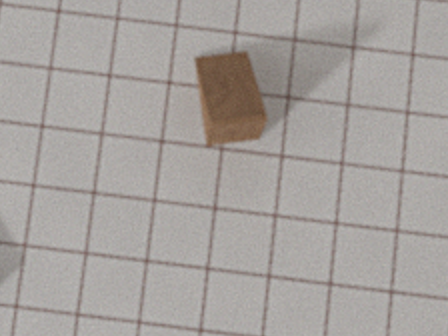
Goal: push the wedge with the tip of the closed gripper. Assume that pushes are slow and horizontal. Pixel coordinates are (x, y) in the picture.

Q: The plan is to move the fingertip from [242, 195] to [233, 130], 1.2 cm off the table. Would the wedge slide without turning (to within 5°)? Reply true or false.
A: true
